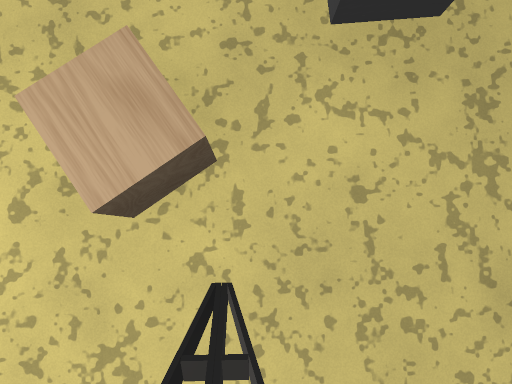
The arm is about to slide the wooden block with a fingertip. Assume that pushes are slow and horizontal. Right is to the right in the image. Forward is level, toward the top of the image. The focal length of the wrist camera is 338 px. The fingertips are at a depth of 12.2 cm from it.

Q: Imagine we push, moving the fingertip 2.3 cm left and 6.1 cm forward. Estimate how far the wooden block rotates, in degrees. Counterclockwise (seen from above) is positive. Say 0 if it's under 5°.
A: 26

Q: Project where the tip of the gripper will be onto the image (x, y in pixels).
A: (162, 126)

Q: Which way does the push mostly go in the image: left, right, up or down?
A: up

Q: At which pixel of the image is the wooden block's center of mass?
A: (130, 133)
